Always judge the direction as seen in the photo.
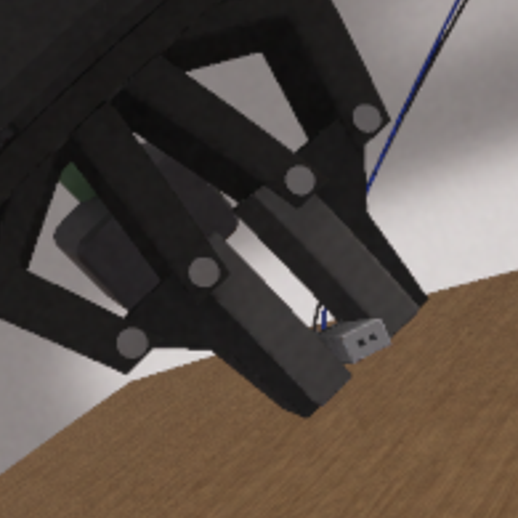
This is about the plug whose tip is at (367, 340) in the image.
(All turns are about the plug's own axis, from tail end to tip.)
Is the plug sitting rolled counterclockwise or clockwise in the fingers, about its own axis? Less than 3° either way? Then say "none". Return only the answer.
clockwise
